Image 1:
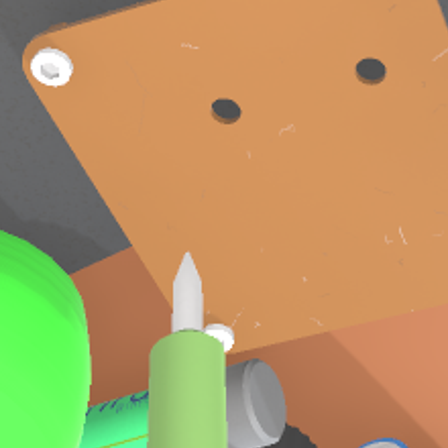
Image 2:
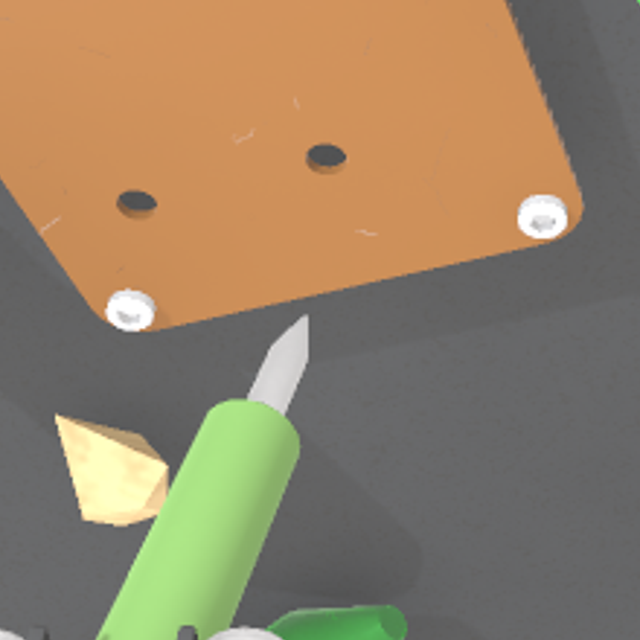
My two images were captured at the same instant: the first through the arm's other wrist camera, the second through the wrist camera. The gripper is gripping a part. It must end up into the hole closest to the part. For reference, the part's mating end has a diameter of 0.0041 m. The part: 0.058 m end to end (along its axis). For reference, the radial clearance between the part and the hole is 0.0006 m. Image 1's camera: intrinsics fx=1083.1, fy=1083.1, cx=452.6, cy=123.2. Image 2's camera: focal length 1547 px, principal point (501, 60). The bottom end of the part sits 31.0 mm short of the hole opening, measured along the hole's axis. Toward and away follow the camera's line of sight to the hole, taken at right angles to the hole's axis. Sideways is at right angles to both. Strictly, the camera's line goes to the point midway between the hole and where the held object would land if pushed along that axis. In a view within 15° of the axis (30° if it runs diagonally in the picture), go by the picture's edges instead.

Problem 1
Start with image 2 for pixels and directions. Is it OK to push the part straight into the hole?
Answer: No. Swing the part's tail end 11 degrees right and 6 degrees away from the camera, pivoting on its leading end. Move the part 5.0 mm away from the camera. Then push it straight in.
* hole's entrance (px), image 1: (225, 111)
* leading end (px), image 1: (187, 253)
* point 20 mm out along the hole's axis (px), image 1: (203, 182)
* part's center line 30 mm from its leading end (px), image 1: (187, 426)
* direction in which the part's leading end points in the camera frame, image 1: [-0.18, -0.66, 0.73]
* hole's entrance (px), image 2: (326, 159)
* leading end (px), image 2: (305, 317)
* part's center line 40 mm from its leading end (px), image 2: (173, 612)
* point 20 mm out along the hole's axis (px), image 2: (311, 274)
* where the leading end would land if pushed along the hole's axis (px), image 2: (330, 130)
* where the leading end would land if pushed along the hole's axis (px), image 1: (223, 134)

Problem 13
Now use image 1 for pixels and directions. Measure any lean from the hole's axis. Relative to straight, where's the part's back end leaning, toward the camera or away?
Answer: It's leaning away from the camera.

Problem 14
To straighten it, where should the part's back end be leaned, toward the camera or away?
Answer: It should be leaned toward the camera.
